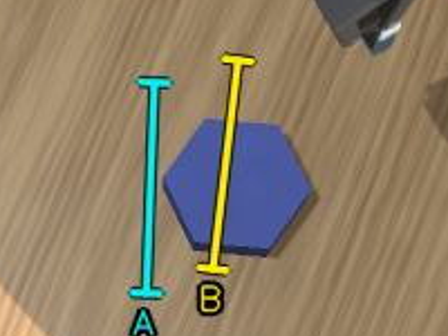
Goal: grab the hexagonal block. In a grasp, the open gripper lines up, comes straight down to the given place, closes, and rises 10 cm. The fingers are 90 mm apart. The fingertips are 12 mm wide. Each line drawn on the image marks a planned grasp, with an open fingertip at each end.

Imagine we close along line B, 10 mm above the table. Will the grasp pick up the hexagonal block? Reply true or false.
true
